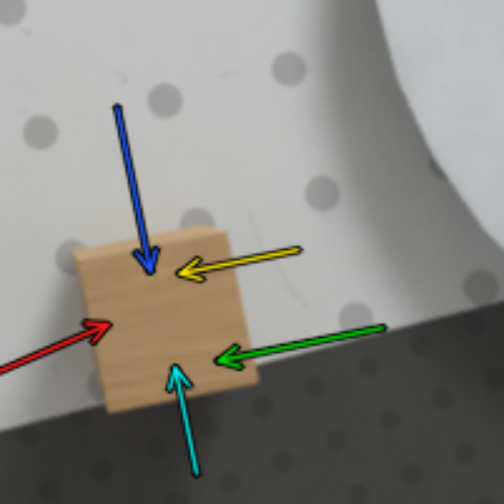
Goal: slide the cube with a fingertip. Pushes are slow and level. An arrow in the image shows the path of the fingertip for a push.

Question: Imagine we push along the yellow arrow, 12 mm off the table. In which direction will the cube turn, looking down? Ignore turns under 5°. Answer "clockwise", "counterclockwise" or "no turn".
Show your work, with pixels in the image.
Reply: The push goes from (298, 249) to (180, 273).
In the image, it goes mostly left.
The center of mass is at (159, 312). Projected to the push's height, it's at (156, 309).
The push's line passes above the center of mass.
Pushing left, above the center of mass, turns it counterclockwise.
Answer: counterclockwise
